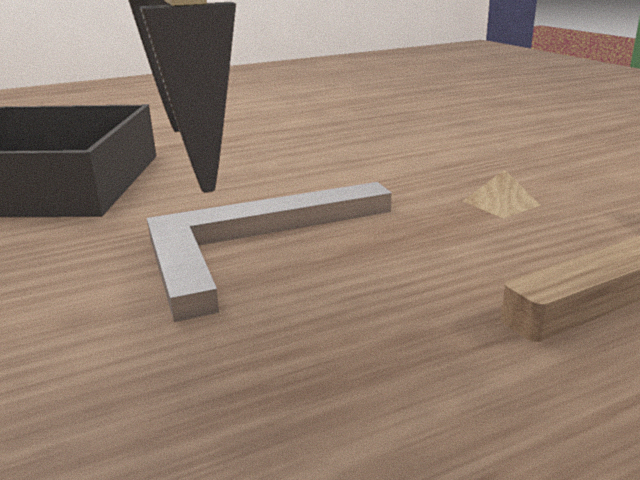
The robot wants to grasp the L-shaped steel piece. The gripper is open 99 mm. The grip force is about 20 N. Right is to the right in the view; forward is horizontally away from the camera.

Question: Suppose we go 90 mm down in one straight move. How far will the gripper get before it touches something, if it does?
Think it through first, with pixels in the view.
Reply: Path of the gripper's tip: (190, 156) to (208, 303)
Height above the table: 76 mm to -15 mm
After 61 mm, a finger hits the L-shaped steel piece at (187, 225).
Answer: About 61 mm
